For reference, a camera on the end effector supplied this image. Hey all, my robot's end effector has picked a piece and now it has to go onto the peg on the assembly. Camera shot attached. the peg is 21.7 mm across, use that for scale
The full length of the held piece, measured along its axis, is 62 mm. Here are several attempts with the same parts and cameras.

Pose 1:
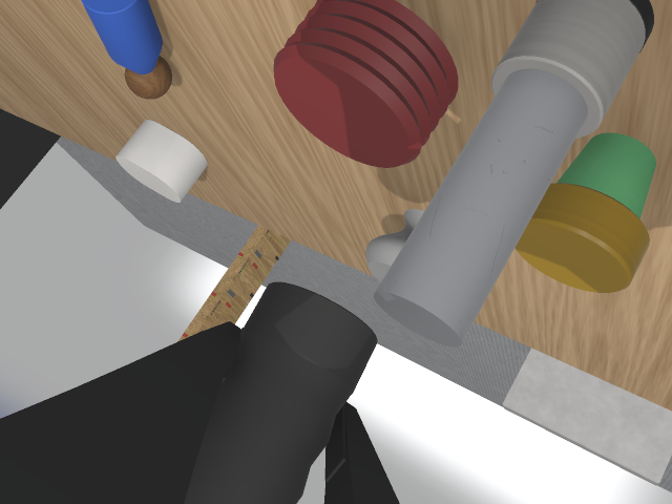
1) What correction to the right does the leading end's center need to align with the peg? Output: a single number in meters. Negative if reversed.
+0.0180

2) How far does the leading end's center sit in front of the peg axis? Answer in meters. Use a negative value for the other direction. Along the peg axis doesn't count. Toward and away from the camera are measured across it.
+0.0010

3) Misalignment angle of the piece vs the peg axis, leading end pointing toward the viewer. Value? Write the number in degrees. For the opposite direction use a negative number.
-3.2
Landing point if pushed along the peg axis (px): (346,275)

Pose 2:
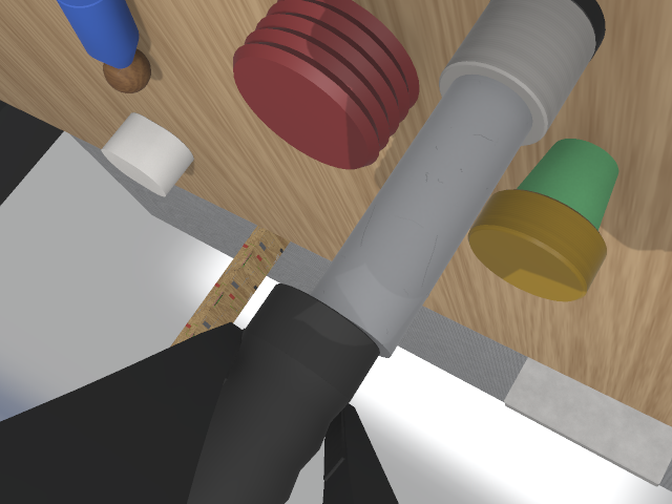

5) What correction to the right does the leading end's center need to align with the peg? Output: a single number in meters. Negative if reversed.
+0.0048

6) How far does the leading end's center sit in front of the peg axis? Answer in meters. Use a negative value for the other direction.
+0.0008

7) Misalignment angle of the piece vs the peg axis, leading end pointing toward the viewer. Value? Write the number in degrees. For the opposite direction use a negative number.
0.0
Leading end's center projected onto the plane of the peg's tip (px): (329,316)

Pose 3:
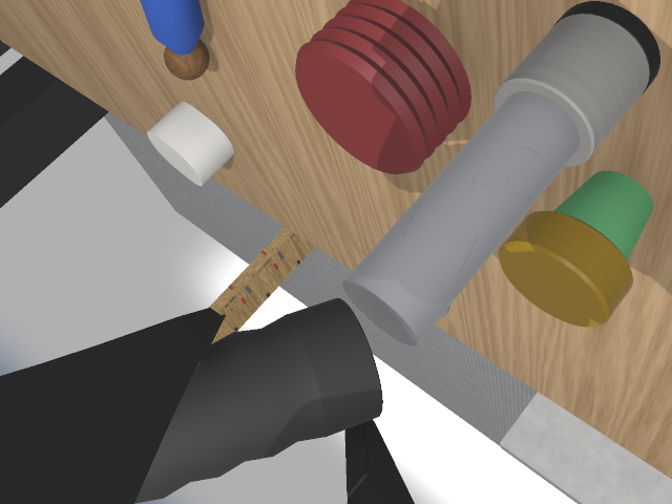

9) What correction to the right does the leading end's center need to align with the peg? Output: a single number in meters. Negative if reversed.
-0.0024

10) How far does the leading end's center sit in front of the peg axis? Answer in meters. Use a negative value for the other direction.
+0.0045

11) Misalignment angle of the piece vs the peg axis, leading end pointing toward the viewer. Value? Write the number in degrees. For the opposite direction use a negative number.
-5.3
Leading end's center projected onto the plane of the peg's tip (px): (390,317)
